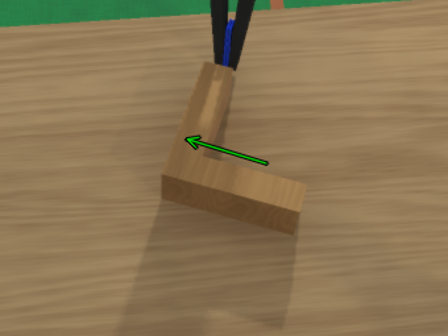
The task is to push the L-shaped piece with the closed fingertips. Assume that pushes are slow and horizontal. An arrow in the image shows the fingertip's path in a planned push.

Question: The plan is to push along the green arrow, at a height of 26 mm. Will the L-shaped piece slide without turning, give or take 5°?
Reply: Yes
